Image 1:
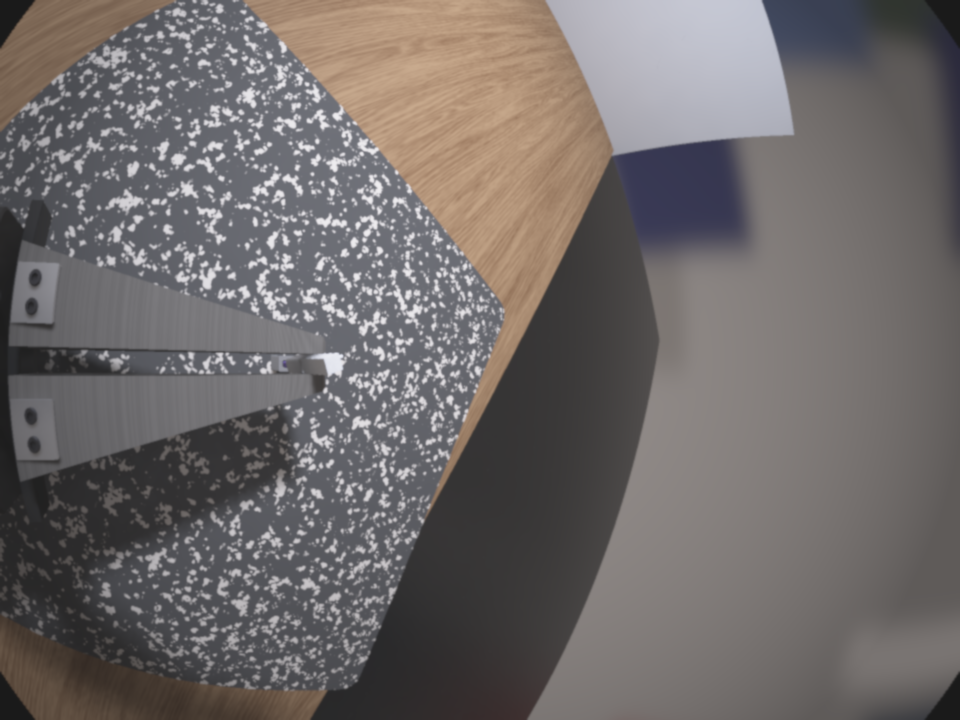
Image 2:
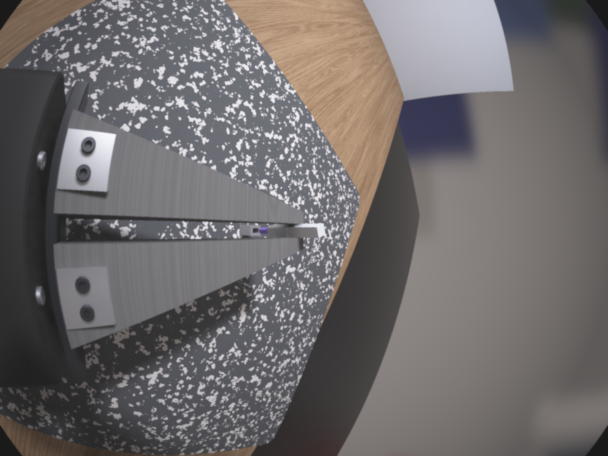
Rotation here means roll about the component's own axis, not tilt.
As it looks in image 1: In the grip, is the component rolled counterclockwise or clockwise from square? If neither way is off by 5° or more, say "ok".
counterclockwise

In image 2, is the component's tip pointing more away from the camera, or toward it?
away
